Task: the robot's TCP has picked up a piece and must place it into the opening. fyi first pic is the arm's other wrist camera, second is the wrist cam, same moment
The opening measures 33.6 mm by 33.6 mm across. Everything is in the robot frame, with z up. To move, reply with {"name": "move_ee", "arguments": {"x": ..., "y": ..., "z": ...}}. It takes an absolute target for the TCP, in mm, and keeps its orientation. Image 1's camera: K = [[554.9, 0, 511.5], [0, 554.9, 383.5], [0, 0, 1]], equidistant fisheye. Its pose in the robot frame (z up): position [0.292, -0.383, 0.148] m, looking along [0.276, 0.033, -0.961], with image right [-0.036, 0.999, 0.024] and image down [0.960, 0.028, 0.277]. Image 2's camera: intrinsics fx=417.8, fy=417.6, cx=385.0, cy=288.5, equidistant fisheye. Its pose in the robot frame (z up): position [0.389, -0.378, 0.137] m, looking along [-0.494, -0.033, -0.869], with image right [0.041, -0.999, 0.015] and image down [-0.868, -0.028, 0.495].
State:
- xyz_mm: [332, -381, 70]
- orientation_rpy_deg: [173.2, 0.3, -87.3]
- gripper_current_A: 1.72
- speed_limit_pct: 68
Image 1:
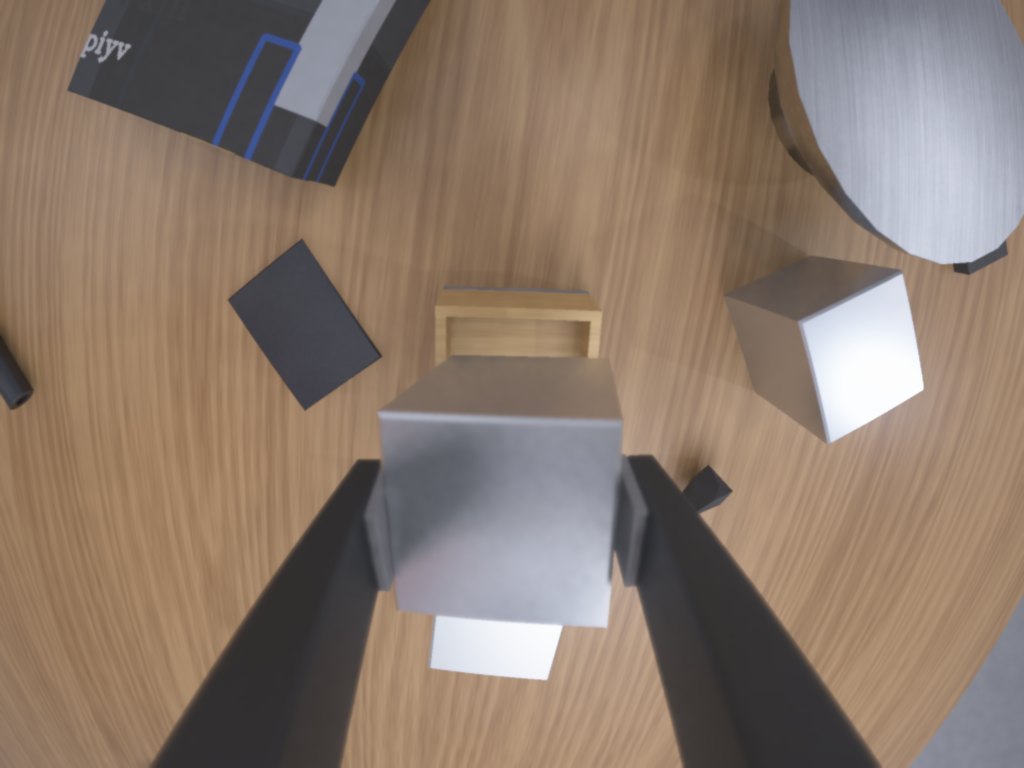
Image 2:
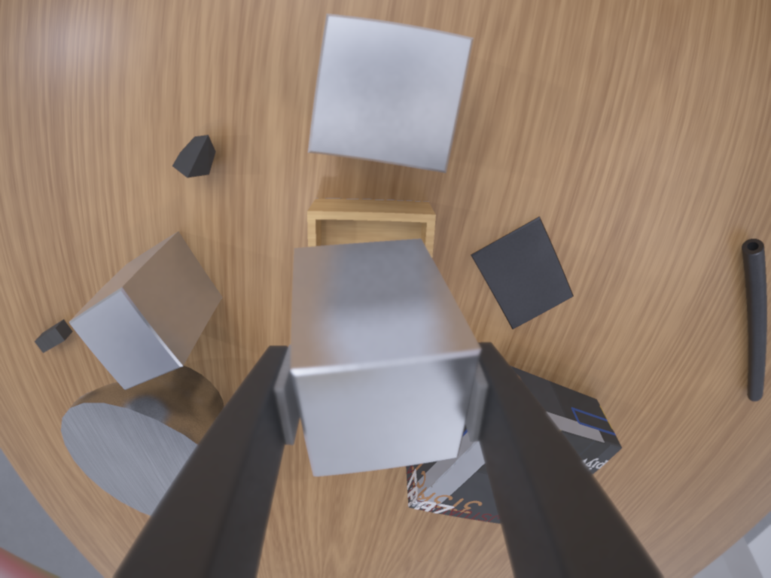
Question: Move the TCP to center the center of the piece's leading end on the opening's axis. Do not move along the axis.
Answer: {"name": "move_ee", "arguments": {"x": 330, "y": -383, "z": 70}}
